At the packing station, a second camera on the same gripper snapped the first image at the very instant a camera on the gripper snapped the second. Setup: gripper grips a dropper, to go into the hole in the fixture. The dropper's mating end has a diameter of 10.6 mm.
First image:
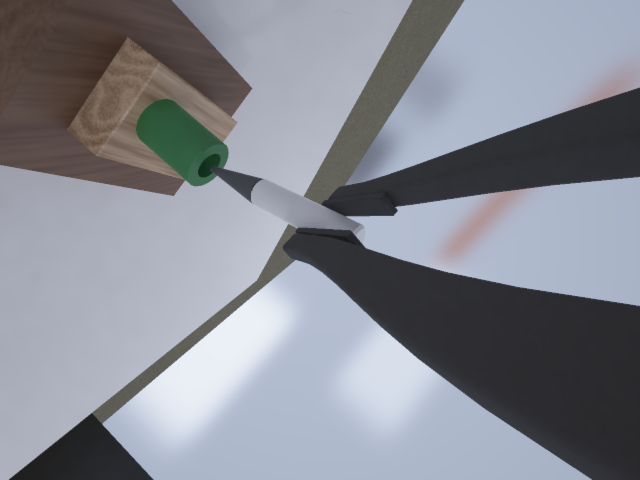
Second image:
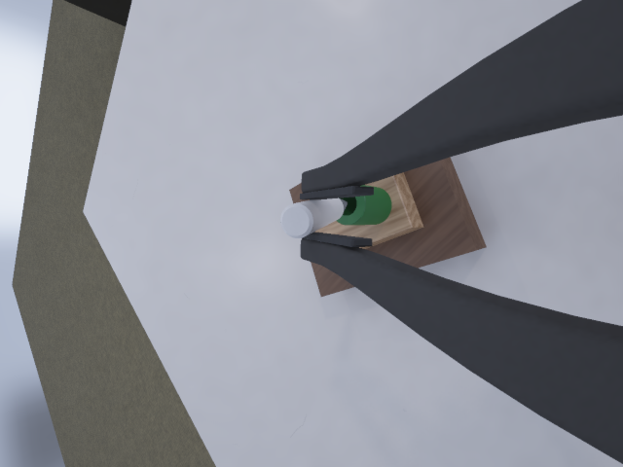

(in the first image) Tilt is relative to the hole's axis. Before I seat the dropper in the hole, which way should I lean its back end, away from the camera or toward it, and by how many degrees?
Away from the camera, by 18 degrees.

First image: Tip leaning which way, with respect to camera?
Away from the camera.

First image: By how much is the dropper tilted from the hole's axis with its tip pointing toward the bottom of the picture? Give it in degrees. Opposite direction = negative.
+11

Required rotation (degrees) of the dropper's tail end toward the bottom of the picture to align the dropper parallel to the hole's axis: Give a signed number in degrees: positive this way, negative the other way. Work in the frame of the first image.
+11
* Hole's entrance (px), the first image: (209, 165)
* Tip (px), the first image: (211, 168)
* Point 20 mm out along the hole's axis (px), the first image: (244, 195)
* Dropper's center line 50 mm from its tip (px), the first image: (305, 215)
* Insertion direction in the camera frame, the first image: [-0.75, -0.64, 0.14]
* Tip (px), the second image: (345, 203)
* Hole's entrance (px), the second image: (346, 203)
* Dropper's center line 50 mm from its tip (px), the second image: (316, 213)
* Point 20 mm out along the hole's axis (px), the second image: (323, 202)
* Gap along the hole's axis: 2 mm
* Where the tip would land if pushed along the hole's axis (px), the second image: (347, 203)
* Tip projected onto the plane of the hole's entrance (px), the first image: (209, 165)
